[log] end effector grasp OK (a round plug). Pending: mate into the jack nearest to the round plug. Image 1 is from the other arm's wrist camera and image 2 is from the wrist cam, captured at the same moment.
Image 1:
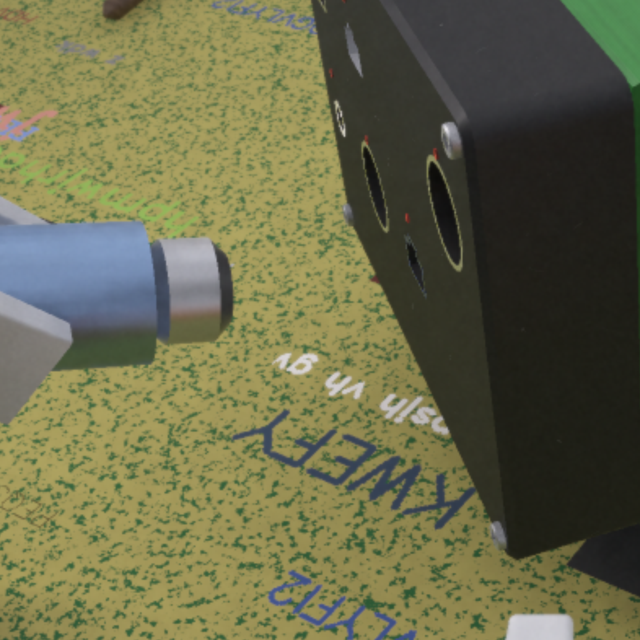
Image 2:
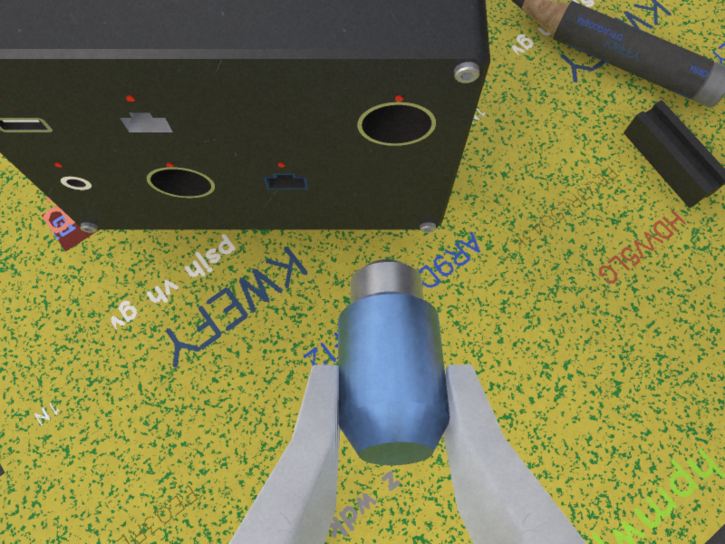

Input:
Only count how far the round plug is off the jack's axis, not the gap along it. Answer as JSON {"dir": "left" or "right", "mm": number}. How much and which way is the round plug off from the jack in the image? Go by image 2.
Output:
{"dir": "left", "mm": 4}

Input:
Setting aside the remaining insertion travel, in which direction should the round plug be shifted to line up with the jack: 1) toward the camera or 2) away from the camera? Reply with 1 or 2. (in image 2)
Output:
1

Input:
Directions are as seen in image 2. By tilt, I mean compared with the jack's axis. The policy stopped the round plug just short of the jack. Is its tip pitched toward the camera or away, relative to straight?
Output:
Its tip is pitched away from the camera.

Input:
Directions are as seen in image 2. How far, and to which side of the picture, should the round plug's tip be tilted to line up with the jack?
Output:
2.3° to the right

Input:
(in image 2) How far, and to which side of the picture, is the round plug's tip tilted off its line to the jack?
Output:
2.3° to the left

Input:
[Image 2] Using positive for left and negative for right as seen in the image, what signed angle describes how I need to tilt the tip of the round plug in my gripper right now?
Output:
-2.3°
